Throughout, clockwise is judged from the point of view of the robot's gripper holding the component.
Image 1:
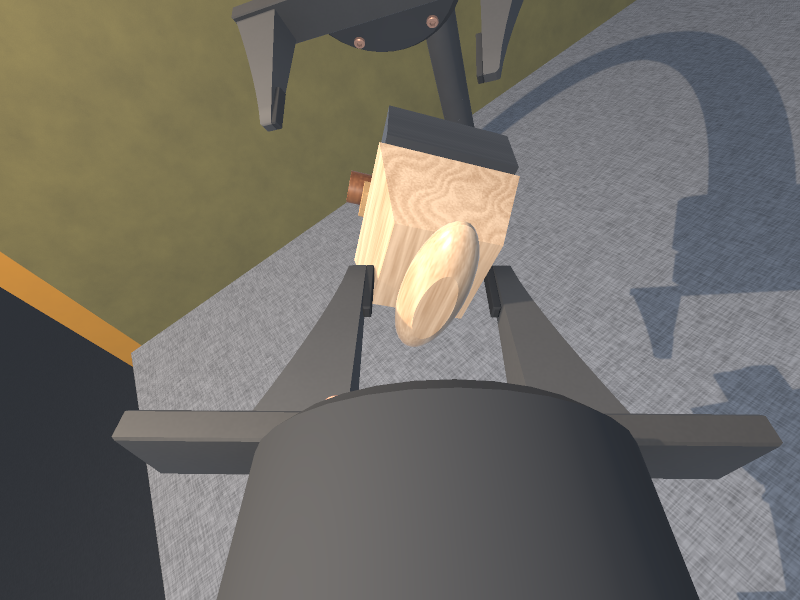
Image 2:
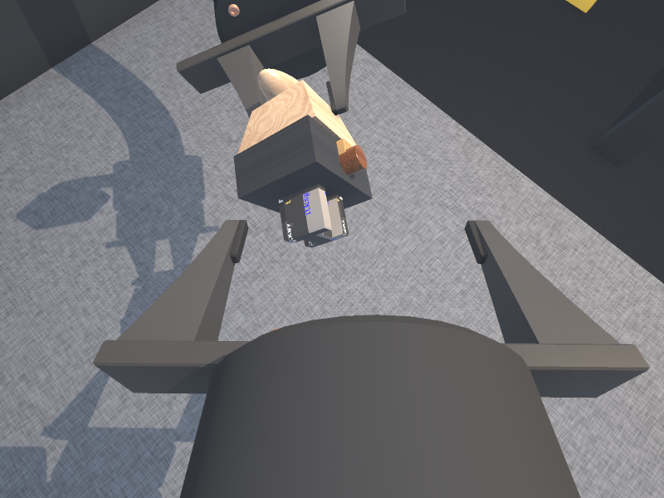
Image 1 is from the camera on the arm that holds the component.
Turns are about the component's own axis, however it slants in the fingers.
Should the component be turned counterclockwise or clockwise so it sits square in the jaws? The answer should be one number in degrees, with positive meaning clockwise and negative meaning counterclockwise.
-14
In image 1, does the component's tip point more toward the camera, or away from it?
away
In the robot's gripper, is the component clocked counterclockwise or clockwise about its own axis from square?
clockwise
